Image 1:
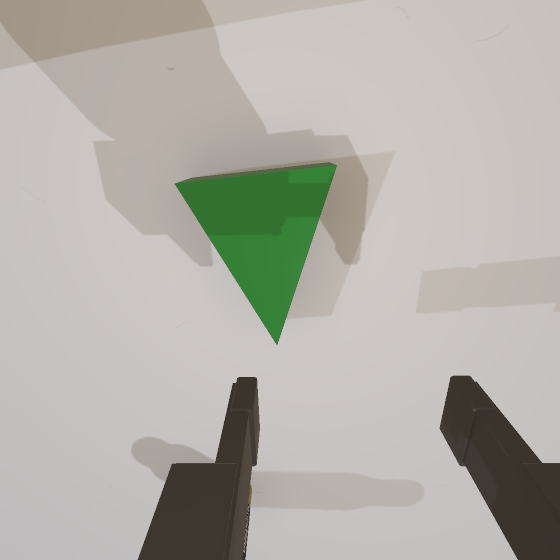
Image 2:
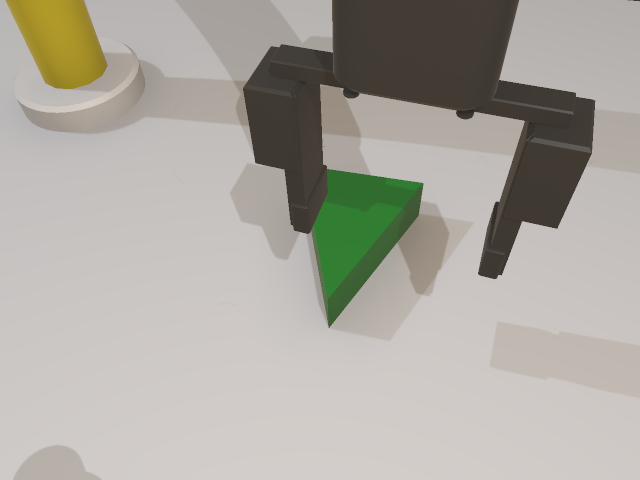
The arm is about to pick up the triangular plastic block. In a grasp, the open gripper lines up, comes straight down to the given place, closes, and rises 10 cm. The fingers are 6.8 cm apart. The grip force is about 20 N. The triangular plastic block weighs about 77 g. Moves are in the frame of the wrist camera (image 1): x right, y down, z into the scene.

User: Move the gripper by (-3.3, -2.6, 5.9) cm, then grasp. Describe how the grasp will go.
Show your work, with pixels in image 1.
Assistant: Open fingertips: (206, 315) and (329, 314)
Their height above the table: 1.5 cm
Way in: clear.
The fingers overlap it by 1.3 cm from their tips.
Width at the pads: 1.8 cm
Once gripped, the pads press on it about 20° from head-on.
Weight: about 77 g
Center of mass: (265, 232), 4.5 cm horizontally from the middle of where it's gripped
The pads can hold that.
Answer: It's held firmly, and lifts cleanly.
